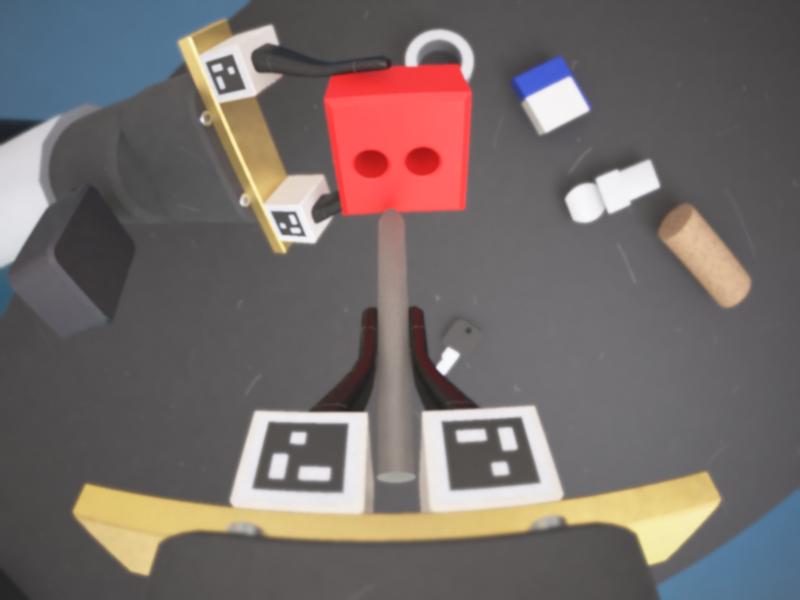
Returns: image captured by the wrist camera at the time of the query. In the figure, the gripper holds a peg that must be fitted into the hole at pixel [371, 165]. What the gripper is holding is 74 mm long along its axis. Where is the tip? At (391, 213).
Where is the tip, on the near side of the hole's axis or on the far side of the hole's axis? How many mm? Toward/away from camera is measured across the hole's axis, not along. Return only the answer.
15 mm to the far side
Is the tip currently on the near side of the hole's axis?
no
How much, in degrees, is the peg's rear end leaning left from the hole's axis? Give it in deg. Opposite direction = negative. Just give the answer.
0
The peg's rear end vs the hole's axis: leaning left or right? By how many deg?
0 degrees
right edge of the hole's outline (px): (388, 165)
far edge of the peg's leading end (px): (391, 219)
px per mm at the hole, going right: 3.8
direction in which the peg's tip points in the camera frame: [-0.02, -0.77, 0.64]
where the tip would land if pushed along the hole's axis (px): (391, 209)
